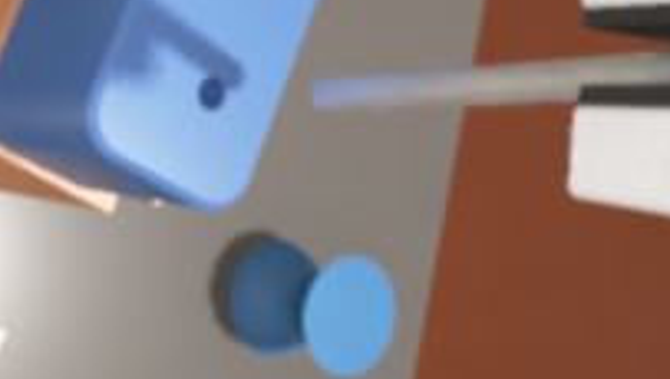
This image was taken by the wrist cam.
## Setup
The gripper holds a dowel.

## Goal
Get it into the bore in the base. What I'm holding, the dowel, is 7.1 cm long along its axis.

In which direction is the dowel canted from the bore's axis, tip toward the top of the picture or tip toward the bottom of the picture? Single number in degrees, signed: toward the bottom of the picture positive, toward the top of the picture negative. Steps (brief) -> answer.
Tip at (325, 95)
30 mm back along its center line: (526, 82)
If it were straight, that would be at (534, 99)
The difference has a component of 16.0 px toward the top of the picture
At about 9.1 px/mm, that's 16.0 / 9.1 = 1.8 mm
Its tail end leans asin(1.8 / 30) = 3° that way, so its tip points toward the bottom of the picture
Final answer: 3

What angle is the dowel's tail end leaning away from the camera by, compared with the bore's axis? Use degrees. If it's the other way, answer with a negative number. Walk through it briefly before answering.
If it were straight, the dowel would be seen about 45° from end-on
It's seen about 43° from end-on
Its tail end leans 45 - 43 = 2° nearer to the camera, so its tip points further from the camera
Final answer: -2

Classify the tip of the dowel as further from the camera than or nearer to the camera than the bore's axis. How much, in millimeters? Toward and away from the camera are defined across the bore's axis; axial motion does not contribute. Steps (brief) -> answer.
Tip at (325, 95), bore at (211, 93)
Gap along the axis ≈ 11.9 mm
Pushed straight in, it lands at (262, 94)
Its miss has a component of 50.6 px further from the camera
Scale that way ≈ 5.57 px/mm
Offset = 50.6 / 5.57 = 9.1 mm
Final answer: 9.1 mm further
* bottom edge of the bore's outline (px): (211, 111)
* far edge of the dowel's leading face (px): (338, 95)
